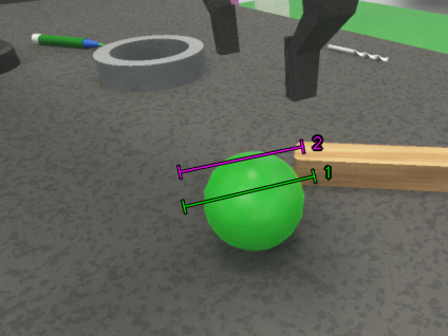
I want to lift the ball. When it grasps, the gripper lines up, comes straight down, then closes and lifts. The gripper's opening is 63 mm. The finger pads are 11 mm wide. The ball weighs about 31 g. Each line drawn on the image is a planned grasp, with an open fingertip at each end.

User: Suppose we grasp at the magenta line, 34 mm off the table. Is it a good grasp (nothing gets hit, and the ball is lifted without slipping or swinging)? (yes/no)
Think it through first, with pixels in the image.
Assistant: Open fingertips: (179, 172) and (302, 146)
Way in: clear.
The fingers overlap it by 5 mm from their tips.
They meet a corner or a slope.
That's too steep for friction to hold.
Answer: no
